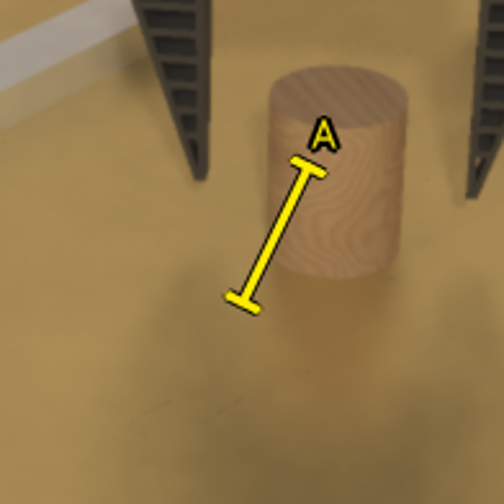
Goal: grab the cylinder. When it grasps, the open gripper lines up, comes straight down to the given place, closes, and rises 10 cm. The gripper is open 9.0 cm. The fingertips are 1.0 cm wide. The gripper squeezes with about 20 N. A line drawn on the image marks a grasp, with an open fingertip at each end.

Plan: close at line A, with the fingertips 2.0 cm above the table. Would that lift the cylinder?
No
